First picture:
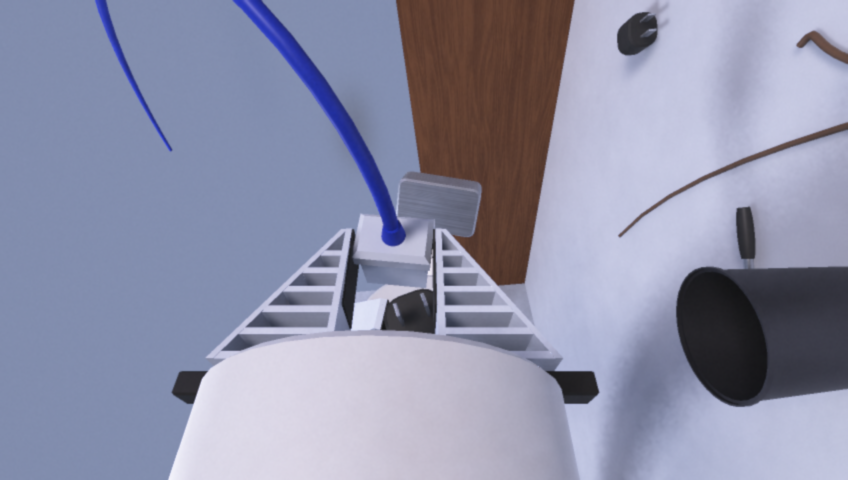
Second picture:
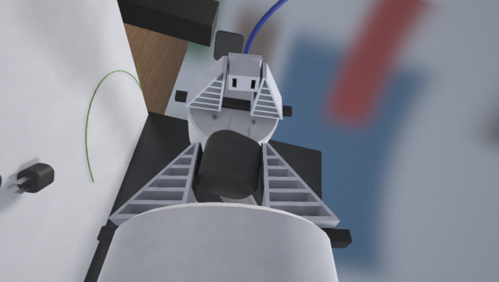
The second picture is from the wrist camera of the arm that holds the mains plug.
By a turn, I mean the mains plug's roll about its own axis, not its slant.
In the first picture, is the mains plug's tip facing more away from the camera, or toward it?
Toward

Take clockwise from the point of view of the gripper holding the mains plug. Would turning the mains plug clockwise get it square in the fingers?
No

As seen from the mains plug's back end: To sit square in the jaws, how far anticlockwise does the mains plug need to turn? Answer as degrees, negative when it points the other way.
29.8

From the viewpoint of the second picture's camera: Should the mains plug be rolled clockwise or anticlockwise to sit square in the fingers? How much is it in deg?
Anticlockwise, 29.8°

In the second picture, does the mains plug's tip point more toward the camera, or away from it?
Away
